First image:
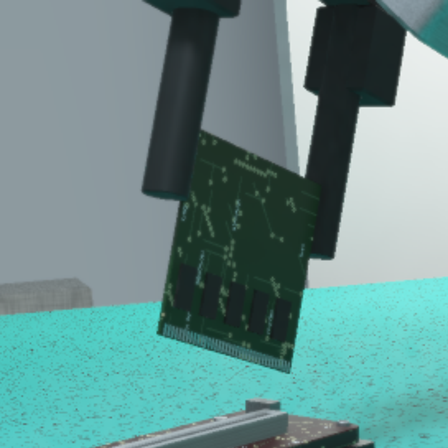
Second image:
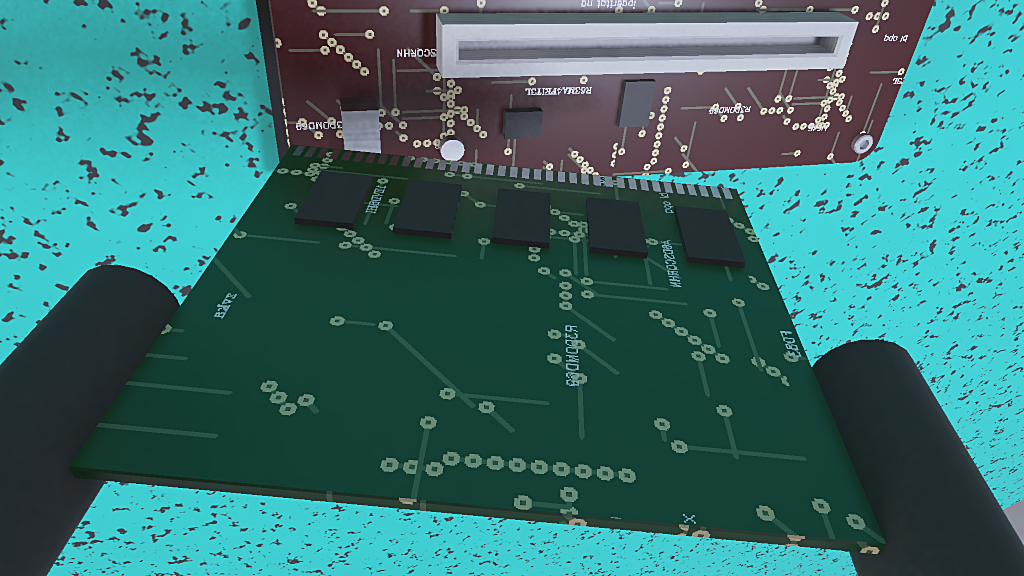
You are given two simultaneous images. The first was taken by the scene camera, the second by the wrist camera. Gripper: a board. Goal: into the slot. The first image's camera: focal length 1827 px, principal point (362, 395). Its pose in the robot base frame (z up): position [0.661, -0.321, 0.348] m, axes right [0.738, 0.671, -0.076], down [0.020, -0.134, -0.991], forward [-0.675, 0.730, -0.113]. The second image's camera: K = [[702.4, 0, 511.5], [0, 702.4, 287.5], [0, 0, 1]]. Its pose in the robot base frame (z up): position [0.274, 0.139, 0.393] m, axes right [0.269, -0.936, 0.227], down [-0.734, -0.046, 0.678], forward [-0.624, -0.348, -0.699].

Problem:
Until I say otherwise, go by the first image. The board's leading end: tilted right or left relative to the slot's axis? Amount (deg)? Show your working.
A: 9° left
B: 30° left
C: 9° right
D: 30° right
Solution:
Leading end at (226, 355)
50 mm back along its center line: (251, 210)
If it were straight, that would be at (229, 206)
The difference has a component of 22.8 px right
At about 3.0 px/mm, that's 22.8 / 3.0 = 7.6 mm
Its tail end leans asin(7.6 / 50) = 9° that way, so its leading end points left
Answer: A
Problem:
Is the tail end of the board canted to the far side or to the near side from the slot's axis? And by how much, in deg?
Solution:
14° to the far side
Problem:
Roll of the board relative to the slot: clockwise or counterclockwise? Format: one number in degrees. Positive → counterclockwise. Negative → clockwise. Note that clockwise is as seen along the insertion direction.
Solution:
-1
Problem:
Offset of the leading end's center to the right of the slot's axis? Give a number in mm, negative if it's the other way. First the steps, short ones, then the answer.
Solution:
Leading end at (226, 355), slot at (203, 429)
Gap along the axis ≈ 18.5 mm
Pushed straight in, it lands at (225, 409)
Its miss has a component of 22.2 px right
Scale that way ≈ 3.06 px/mm
Offset = 22.2 / 3.06 = 7.3 mm
Answer: 7.3
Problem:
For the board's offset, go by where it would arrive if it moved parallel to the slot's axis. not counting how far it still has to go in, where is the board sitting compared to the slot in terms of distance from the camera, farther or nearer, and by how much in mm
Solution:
farther, 34.6 mm
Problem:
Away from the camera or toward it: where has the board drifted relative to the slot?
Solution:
Away from it
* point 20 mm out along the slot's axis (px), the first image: (204, 367)
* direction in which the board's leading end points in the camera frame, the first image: [-0.16, 0.98, -0.08]
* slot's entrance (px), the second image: (661, 48)
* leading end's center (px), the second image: (514, 170)
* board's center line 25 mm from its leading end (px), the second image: (506, 252)
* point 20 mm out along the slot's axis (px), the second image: (708, 86)
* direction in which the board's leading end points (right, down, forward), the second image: [0.05, -0.60, 0.80]
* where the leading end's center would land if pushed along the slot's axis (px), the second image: (491, 126)
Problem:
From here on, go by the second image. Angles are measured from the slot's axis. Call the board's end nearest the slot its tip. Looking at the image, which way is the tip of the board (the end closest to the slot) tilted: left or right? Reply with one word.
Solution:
right
